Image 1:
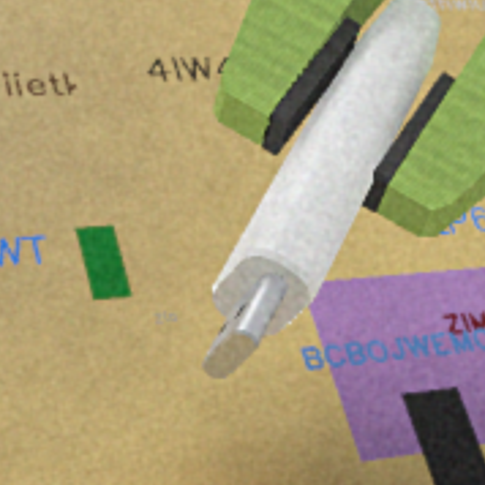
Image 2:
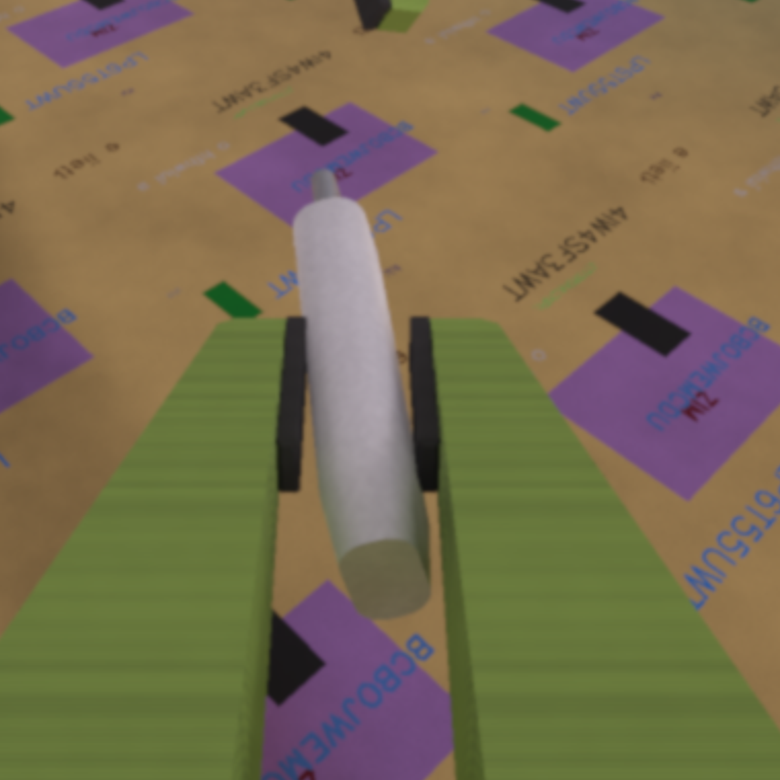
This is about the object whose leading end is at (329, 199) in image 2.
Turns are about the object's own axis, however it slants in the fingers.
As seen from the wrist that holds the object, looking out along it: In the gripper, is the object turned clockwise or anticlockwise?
anticlockwise
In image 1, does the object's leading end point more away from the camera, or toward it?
toward
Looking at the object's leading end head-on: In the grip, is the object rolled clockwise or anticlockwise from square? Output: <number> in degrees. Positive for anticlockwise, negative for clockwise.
-14.2
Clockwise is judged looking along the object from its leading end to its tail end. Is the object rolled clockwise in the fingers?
yes
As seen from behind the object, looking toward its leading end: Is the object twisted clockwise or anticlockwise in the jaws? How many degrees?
14.2 degrees anticlockwise
